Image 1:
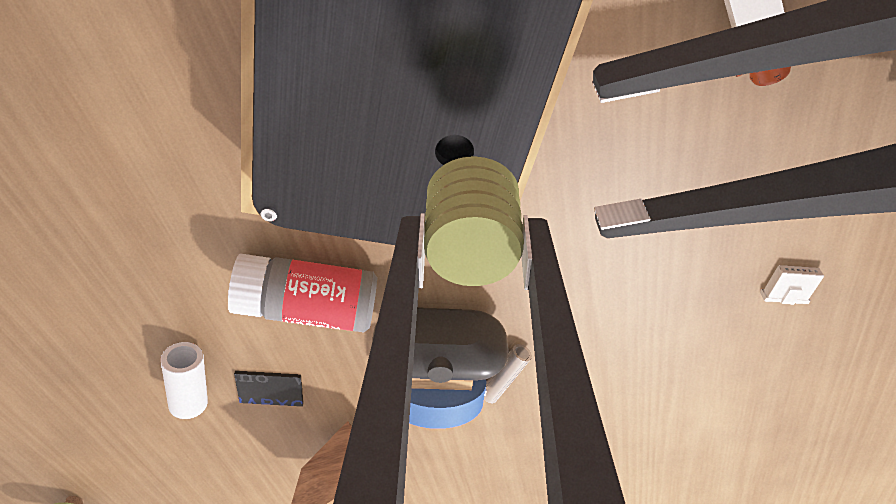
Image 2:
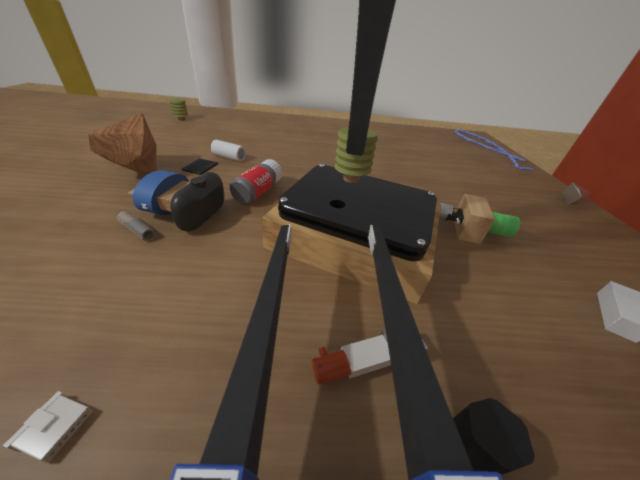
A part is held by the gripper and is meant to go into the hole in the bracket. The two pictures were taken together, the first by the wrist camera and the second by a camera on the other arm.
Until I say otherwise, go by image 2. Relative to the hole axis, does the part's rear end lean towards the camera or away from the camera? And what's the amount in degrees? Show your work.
If it were straight, the part would be seen about 64° from end-on
It's seen about 66° from end-on
Its rear end leans 66 - 64 = 2° away from the camera, so its leading end points towards the camera
Final answer: 2 deg away
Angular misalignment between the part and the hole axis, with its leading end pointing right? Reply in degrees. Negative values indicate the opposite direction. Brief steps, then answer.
Leading end at (351, 179)
10 mm back along its center line: (353, 164)
If it were straight, that would be at (353, 164)
The difference has a component of 0.3 px left
At about 1.66 px/mm, that's 0.3 / 1.66 = 0.2 mm
Its rear end leans asin(0.2 / 10) = 1° that way, so its leading end points right
Final answer: +1
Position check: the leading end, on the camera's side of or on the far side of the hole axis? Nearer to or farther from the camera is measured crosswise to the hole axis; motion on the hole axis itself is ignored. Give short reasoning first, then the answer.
Image 2: leading end at (351, 179), hole at (337, 203)
Image 1: leading end at (472, 176), hole at (454, 151)
Let g be the gap along the axis, d the offset away from image 2's camera, and s the offset to the right in image 2
s ≈ 6.4 mm
In image 2 it looks 16.3 mm out along the axis: 0.86 g + 0.52 d - 0.01 s = 16.3
In image 1 it looks 4.5 mm across the axis (right is positive): -1.0 d - 0.02 s = 4.5
Solving: g = 21.8 mm, d = -4.6 mm
Final answer: camera's side
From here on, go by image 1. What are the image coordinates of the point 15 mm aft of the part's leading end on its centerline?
(473, 214)
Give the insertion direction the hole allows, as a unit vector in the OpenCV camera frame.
[0.00, -0.67, 0.75]
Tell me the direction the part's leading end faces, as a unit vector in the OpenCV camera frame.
[0.02, -0.68, 0.73]
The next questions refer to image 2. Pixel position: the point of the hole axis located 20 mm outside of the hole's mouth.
(341, 177)
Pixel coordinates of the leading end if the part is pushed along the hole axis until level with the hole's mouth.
(346, 208)
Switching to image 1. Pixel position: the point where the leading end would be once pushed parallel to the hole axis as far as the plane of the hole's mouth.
(470, 131)
